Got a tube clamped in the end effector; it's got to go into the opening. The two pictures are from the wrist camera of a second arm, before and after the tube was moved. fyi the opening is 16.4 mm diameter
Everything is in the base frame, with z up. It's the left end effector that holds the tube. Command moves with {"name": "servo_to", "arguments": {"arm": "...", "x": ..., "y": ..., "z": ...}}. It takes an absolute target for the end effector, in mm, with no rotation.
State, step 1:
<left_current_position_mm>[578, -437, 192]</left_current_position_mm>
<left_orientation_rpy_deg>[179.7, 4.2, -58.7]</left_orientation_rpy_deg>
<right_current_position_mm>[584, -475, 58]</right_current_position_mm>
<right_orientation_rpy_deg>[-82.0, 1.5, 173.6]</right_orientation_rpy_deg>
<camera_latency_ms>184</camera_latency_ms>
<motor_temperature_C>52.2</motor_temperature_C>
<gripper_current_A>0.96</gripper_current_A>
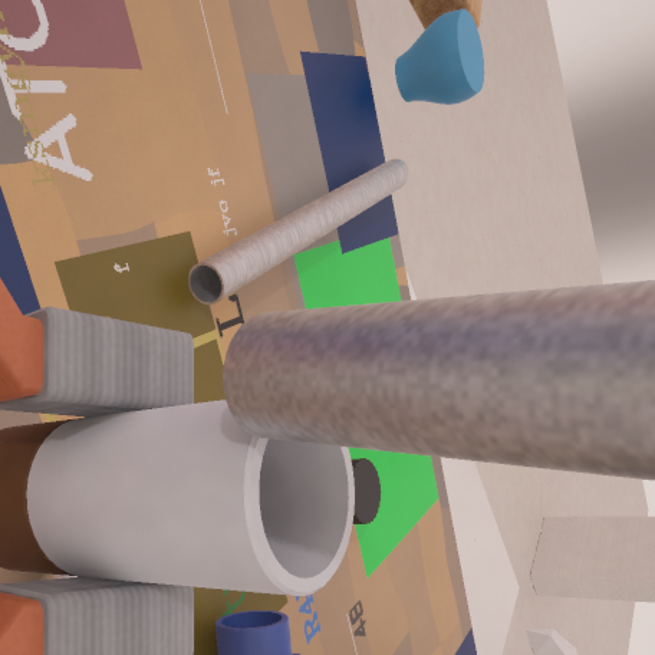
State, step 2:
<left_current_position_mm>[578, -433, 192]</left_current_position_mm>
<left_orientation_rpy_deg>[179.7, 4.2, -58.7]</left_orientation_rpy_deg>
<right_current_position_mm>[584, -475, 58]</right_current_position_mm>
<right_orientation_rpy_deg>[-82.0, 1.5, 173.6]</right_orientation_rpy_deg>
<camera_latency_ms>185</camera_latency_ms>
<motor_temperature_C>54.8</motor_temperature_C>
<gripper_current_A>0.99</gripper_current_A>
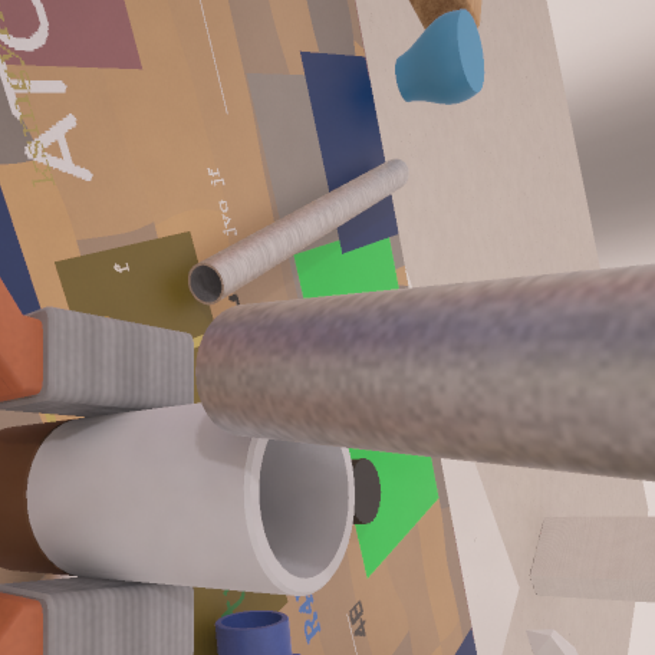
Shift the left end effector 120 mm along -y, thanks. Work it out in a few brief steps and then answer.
Now at [578, -433, 192]
Move by [0, -120, 0]
x: 578 + 0 = 578
y: -433 - 120 = -553
z: 192 + 0 = 192
Answer: {"name": "servo_to", "arguments": {"arm": "left", "x": 578, "y": -553, "z": 192}}
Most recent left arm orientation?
[179.7, 4.2, -58.7]
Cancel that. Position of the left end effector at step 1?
[578, -437, 192]
